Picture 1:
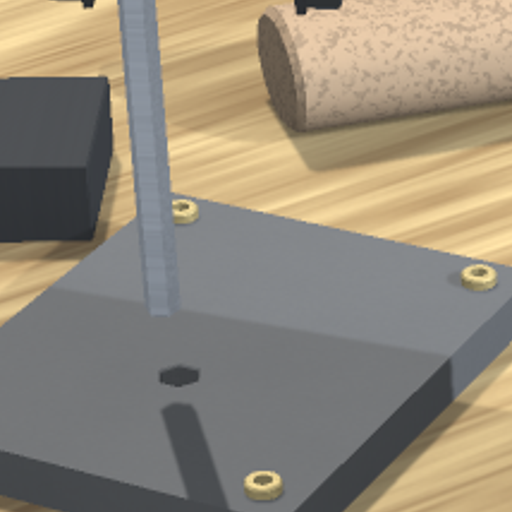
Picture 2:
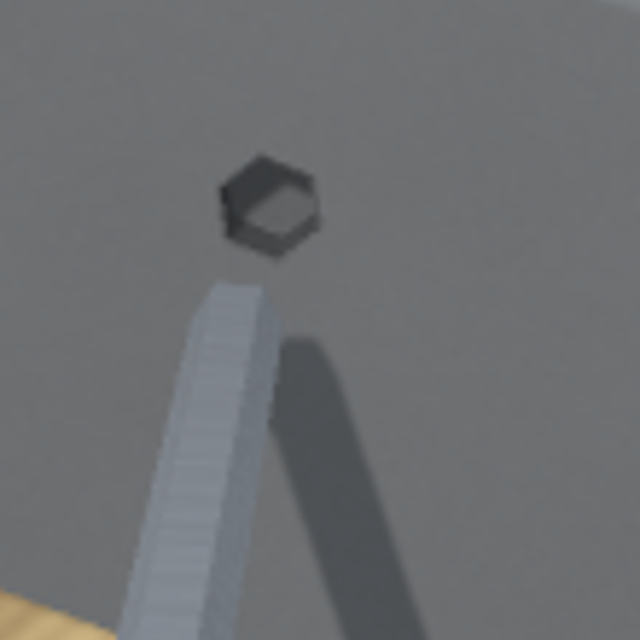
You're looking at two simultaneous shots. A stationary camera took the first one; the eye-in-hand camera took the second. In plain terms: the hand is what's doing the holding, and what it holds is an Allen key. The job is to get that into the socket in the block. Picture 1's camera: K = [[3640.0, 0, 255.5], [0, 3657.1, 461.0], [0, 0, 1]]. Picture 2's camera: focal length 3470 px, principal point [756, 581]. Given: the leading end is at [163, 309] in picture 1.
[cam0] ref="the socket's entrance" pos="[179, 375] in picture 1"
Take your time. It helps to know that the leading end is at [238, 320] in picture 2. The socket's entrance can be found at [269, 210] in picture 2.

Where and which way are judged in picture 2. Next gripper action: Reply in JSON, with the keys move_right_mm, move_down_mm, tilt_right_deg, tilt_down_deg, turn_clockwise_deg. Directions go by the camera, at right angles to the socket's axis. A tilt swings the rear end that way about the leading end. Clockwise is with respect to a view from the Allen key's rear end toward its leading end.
{"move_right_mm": 1.0, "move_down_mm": -3.0, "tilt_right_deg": 0, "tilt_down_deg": -5, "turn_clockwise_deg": 20}
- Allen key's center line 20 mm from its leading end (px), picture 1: [150, 166]
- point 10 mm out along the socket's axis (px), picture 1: [174, 303]
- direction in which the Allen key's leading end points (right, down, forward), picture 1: [0.06, 0.81, 0.58]
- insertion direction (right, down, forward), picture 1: [0.05, 0.86, 0.51]
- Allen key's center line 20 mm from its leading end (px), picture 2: [208, 473]
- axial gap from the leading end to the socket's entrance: 10.8 mm
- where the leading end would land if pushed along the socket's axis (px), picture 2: [252, 266]
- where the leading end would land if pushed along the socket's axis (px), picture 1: [168, 387]
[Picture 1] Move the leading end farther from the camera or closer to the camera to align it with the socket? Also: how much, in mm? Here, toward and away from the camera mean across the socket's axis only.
2.8 mm farther
